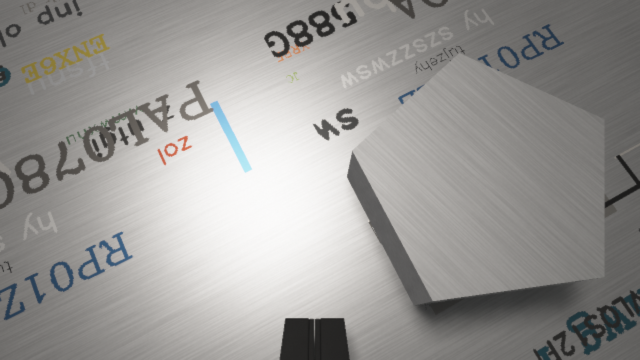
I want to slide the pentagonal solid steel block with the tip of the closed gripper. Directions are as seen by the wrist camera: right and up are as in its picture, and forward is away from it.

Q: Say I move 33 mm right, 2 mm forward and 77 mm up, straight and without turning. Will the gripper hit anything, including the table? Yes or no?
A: Yes

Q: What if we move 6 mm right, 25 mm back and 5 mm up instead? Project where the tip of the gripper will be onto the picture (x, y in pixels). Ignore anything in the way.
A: [341, 350]
